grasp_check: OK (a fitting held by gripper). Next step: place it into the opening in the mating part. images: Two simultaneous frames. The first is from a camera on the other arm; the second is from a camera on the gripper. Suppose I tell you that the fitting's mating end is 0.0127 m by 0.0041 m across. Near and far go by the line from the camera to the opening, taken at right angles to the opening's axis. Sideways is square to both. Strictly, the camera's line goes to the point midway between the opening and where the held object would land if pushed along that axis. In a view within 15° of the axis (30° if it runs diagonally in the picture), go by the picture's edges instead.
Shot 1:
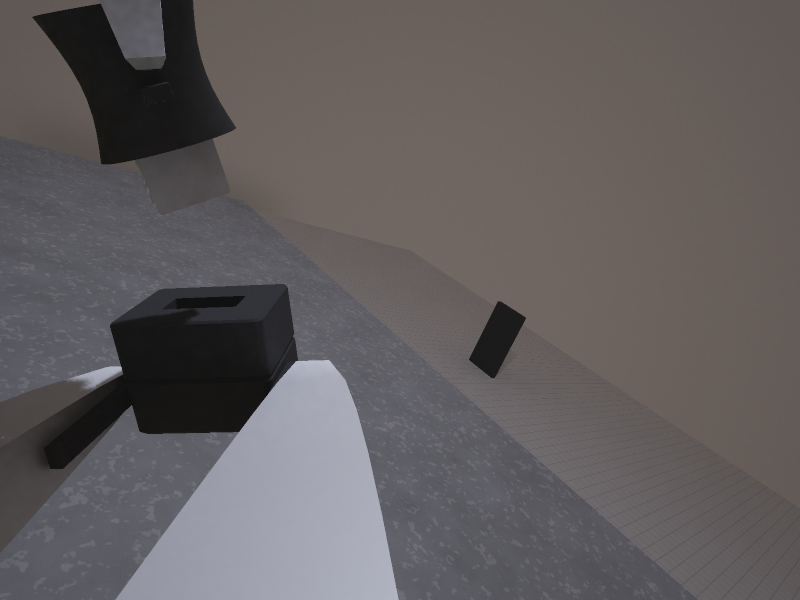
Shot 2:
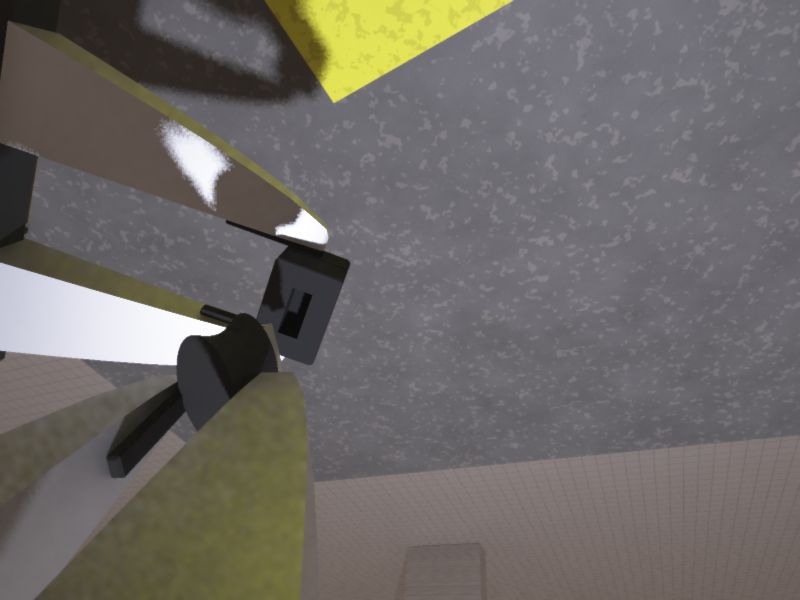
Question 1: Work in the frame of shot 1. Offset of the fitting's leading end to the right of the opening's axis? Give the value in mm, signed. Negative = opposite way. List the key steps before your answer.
Leading end at [194, 201], opening at [204, 302]
Gap along the axis ≈ 19.8 mm
Pushed straight in, it lands at [214, 304]
Its miss has a component of 9.1 px to the right
Scale that way ≈ 5.51 px/mm
Offset = 9.1 / 5.51 = 1.7 mm
Answer: 1.7
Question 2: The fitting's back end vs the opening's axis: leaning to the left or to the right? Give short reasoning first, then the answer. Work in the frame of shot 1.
Leading end at [194, 201]
20 mm back along its center line: [147, 82]
If it were straight, that would be at [169, 80]
The difference has a component of 22.3 px to the left
At about 6.7 px/mm, that's 22.3 / 6.7 = 3.3 mm
Its back end leans asin(3.3 / 20) = 9° that way, so its leading end points to the right
Answer: Left
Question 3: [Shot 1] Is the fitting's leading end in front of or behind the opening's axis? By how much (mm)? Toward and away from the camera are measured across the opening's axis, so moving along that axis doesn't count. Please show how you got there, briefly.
Shot 1: leading end at [194, 201], opening at [204, 302]
Shot 2: leading end at [270, 348], opening at [294, 313]
Let g be the gap along the axis, d the offset away from shot 1's camera, and s the offset to the right in shot 1
s ≈ 1.7 mm
In shot 1 it looks 18.0 mm out along the axis: 0.95 g + 0.31 d = 18.0
In shot 2 it looks -1.0 mm across the axis (right is positive): 0.82 d + 0.57 s = -1.0
Solving: g = 19.7 mm, d = -2.4 mm
Answer: 2.4 mm in front
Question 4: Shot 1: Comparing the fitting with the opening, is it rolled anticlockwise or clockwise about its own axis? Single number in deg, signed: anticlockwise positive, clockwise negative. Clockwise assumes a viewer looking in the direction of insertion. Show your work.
Across its leading end, its midline runs from [159, 212] to [226, 190]
Matched to the opening, that would run from [162, 206] to [226, 196]
So it's rolled about 34° anticlockwise
Answer: 34
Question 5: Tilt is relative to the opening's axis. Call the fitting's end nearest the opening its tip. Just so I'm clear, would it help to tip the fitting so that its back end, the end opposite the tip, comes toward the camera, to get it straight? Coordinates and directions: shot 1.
No
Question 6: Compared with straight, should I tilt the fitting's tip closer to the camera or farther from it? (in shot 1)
Closer to the camera.
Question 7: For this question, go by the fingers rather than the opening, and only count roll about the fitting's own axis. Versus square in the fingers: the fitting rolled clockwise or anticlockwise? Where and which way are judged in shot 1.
Anticlockwise
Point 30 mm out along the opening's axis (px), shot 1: [171, 142]
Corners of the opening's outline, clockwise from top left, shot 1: [161, 309], [175, 298], [246, 295], [235, 306]
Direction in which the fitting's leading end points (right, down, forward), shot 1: [0.16, 0.84, 0.51]
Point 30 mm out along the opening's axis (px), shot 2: [268, 360]
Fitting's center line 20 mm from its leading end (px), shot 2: [233, 373]
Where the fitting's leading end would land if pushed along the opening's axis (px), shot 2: [287, 319]
